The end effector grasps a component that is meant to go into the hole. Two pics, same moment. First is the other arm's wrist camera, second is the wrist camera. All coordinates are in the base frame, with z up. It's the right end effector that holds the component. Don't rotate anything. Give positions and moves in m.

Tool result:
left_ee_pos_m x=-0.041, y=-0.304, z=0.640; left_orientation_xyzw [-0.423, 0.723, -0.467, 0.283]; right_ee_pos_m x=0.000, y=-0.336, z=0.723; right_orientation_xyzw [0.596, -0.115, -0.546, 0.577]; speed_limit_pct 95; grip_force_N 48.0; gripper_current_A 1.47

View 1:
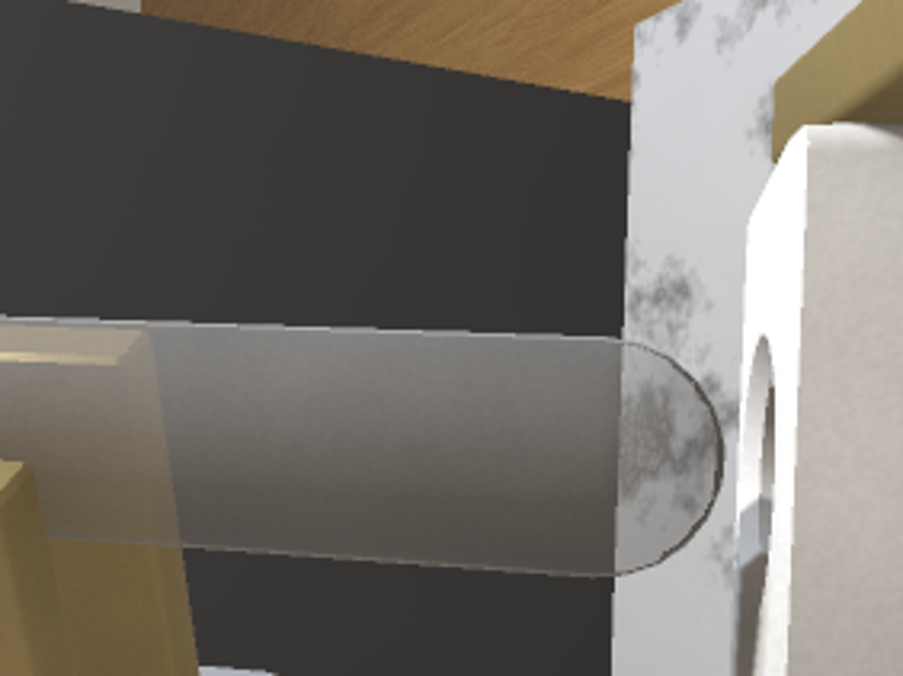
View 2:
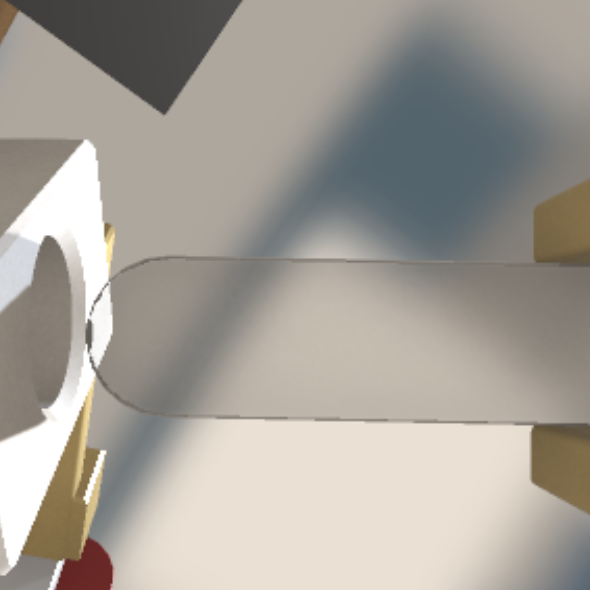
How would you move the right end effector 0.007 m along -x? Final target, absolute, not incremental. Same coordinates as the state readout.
x=-0.007, y=-0.336, z=0.723
